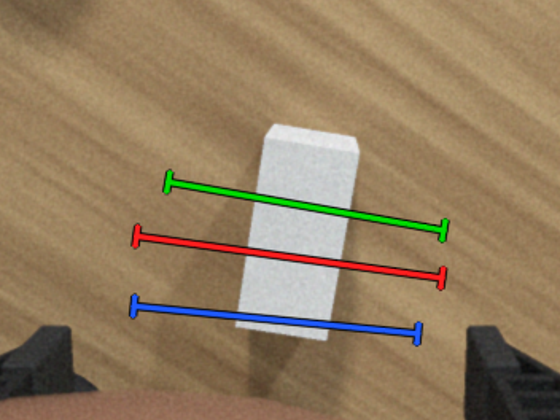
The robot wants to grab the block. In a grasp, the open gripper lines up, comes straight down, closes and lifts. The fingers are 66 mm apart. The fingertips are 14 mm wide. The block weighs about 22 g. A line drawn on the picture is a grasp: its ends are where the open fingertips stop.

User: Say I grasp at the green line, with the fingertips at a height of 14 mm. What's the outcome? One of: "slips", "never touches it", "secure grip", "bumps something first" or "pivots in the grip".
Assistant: secure grip
